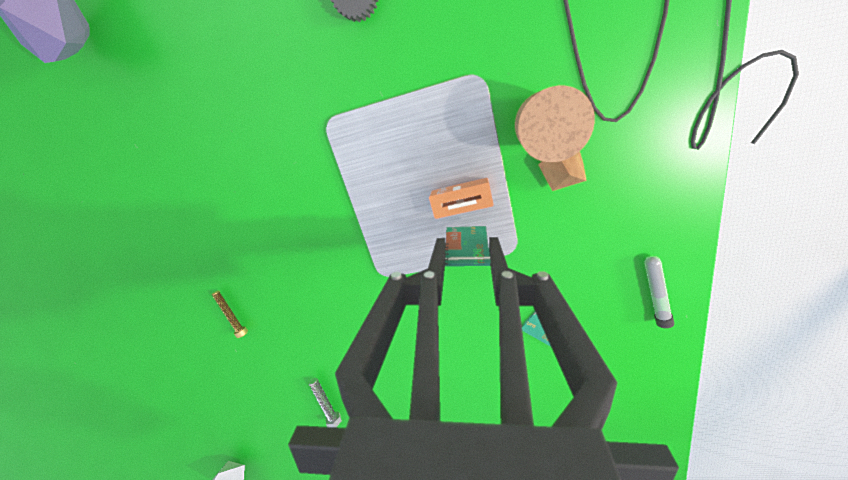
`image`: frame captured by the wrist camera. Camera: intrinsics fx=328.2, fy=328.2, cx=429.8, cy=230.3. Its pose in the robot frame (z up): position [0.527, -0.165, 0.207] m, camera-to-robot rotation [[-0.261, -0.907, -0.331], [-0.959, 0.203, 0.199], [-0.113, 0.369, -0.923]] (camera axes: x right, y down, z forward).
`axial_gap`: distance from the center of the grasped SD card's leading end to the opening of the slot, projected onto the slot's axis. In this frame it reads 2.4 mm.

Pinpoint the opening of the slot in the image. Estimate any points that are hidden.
(461, 201)
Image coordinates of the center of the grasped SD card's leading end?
(466, 227)
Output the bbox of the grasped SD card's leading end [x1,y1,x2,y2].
[446, 225, 486, 229]
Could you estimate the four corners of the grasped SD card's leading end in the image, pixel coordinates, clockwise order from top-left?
(446, 226), (486, 225), (485, 228), (446, 229)
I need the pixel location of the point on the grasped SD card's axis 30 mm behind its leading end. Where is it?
(467, 262)
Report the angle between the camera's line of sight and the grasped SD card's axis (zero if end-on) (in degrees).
39 deg
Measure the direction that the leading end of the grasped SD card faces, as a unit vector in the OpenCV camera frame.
[0.06, -0.63, 0.77]
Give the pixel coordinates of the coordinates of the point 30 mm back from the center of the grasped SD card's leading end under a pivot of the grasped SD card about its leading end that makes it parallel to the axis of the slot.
(465, 248)
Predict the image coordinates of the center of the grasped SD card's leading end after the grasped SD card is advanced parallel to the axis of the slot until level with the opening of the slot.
(466, 226)
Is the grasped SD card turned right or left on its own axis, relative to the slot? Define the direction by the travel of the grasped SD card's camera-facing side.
right
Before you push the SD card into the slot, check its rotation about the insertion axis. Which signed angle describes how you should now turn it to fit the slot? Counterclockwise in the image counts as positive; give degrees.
+12°
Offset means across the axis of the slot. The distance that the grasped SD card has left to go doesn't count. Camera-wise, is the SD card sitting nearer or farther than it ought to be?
farther
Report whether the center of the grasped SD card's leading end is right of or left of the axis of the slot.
right
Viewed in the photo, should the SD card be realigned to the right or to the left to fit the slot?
Left
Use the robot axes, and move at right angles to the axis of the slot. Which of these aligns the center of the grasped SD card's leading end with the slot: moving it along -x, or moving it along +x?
+x
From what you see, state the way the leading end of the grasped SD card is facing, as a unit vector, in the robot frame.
[0.31, -0.03, -0.95]
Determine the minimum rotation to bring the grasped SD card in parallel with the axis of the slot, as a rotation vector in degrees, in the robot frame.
[2, 18, 0]
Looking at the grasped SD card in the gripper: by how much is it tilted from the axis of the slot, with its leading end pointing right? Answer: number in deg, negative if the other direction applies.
-3
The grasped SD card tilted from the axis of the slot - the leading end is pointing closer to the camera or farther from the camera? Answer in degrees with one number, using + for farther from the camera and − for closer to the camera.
-18
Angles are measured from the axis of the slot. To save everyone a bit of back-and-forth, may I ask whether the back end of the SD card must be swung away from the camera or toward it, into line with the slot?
Toward
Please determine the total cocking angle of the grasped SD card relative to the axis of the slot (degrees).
18 deg
